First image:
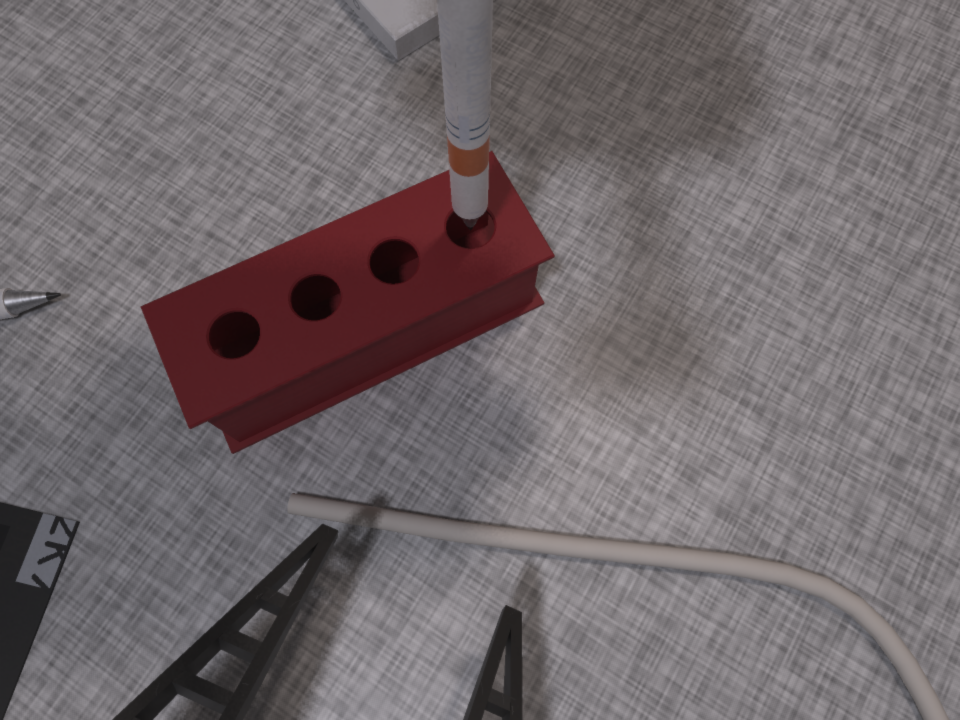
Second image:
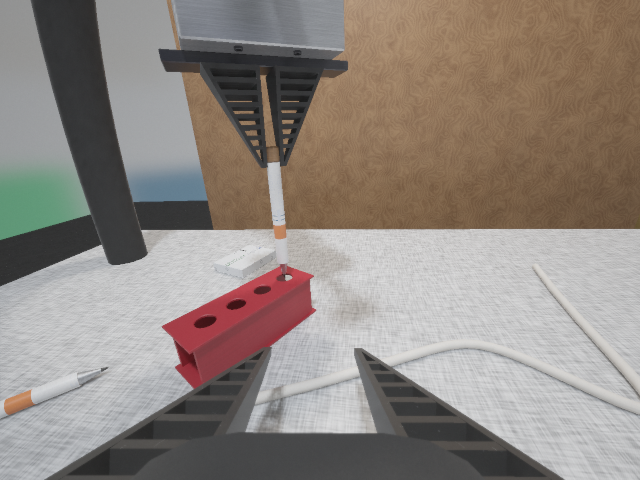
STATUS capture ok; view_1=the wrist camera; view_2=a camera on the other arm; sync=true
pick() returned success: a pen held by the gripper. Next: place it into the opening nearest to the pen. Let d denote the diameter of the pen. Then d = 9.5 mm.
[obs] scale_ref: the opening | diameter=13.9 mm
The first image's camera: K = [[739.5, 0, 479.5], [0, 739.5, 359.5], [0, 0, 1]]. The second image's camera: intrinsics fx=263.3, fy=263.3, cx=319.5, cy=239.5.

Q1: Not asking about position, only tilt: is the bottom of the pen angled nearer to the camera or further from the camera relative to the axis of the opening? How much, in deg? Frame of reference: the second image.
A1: 2 deg further

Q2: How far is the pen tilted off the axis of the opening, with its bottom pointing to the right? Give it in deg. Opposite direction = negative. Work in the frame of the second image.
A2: -1

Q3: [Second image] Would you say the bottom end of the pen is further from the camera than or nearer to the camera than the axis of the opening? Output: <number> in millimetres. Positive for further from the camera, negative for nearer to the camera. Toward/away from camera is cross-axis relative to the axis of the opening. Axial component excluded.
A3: -1.1

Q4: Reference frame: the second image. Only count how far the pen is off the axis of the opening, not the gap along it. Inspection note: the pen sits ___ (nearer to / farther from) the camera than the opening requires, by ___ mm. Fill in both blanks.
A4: Nearer to, 1.1 mm
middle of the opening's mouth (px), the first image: (470, 225)
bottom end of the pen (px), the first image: (470, 228)
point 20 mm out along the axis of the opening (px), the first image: (469, 188)
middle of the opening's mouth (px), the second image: (284, 277)
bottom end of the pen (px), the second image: (284, 277)
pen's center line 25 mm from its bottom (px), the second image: (282, 250)
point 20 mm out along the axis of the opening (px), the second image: (281, 255)
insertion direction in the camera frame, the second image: [0.05, 0.93, 0.35]
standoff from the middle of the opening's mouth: 0.2 mm
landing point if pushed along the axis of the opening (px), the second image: (284, 277)
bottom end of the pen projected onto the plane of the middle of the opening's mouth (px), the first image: (470, 229)
